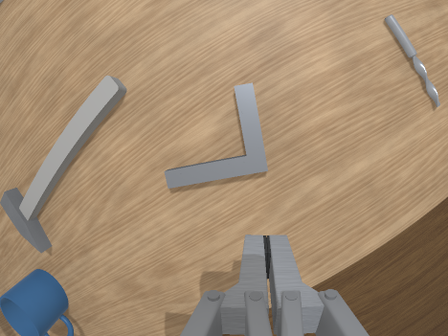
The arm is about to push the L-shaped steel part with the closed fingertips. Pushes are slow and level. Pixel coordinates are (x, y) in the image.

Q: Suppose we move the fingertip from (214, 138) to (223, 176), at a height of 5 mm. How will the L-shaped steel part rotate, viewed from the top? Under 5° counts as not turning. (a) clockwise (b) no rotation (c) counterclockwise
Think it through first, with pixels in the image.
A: In the image, it goes mostly down.
The center of mass is at (228, 149).
The push's line passes left of the center of mass.
Pushing down, left of the center of mass, turns it counterclockwise.
Answer: c
